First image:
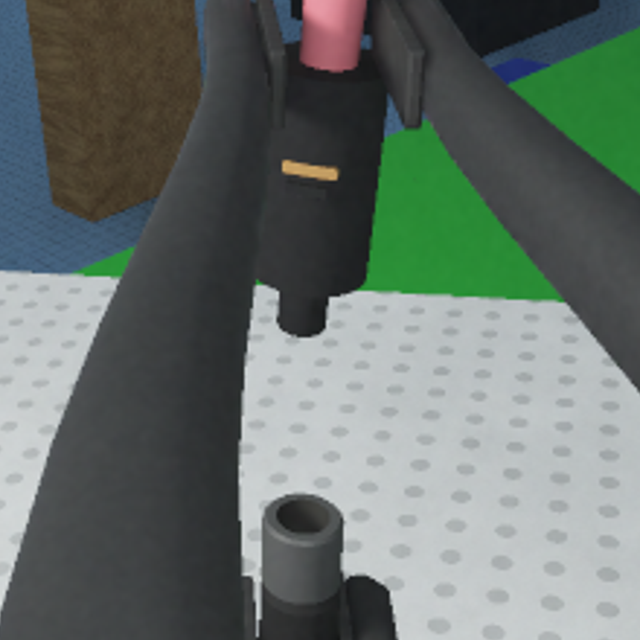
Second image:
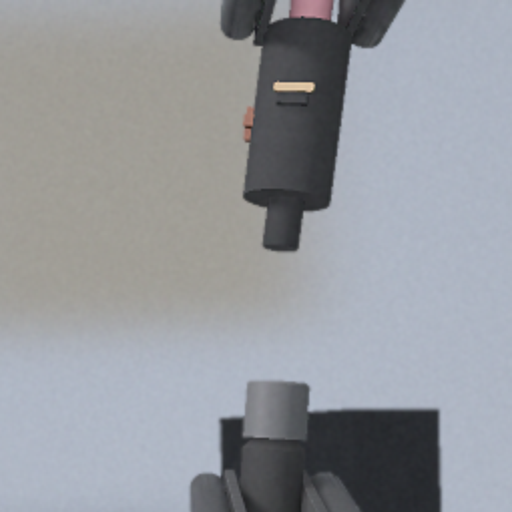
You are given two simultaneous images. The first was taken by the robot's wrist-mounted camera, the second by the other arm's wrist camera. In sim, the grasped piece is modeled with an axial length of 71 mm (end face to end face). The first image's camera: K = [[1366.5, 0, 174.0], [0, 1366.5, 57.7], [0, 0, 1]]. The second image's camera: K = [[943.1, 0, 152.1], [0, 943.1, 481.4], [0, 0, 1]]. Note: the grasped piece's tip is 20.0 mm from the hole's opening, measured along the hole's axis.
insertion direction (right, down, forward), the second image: [-0.06, 1.00, 0.06]
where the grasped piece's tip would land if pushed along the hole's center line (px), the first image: (295, 478)

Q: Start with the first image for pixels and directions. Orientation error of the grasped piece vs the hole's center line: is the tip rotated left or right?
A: left

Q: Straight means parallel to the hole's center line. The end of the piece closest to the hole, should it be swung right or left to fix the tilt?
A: It should be swung right.
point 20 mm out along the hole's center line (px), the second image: (288, 240)
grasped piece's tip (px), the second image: (280, 248)
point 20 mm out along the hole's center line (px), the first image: (309, 357)
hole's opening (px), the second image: (278, 382)
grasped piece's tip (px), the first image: (301, 325)
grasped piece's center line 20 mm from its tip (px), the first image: (318, 157)
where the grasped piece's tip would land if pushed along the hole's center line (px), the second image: (270, 384)
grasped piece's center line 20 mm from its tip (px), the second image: (297, 111)

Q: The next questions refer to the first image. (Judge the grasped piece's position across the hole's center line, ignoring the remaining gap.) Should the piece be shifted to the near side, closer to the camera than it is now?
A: Yes

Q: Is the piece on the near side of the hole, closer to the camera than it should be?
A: No
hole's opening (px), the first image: (303, 516)
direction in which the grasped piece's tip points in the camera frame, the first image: [-0.06, 0.94, 0.33]

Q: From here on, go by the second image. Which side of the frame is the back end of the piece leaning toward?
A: Right

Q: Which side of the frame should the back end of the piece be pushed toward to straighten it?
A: Left

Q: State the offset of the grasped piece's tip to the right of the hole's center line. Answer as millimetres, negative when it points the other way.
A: -1.1

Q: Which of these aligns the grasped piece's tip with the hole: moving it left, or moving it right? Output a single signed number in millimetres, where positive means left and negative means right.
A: -1.1

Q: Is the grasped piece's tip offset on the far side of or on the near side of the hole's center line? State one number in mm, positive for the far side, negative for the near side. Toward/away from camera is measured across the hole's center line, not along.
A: 6.6
